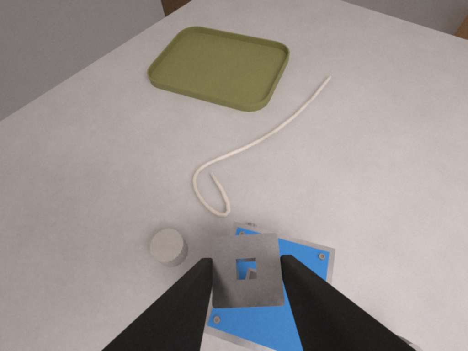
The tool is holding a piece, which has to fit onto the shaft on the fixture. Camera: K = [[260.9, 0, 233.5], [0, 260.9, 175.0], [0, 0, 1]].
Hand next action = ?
Swing the piece's top 5° right and 3° up in the image, pivoting on its lower end. Twist it 18° clockwise, as seen from its top. Move the piece 3 mm right. Then push it straight on.
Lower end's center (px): x=247, y=271
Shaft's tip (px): x=253, y=276
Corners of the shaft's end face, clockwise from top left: x=250, y=270, x=259, y=273, x=257, y=283, x=248, y=280
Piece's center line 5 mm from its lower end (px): x=247, y=270
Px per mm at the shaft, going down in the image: 1.9
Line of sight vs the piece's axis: 9°
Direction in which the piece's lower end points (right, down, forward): [0.14, 0.46, 0.88]

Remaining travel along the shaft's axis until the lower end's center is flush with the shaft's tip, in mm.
Hard to tell from nearly end-on: roughly 2 to 19 mm. A look from the side would help.
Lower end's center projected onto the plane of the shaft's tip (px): x=248, y=276
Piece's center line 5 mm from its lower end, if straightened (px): x=247, y=269
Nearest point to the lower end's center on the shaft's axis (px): x=254, y=271
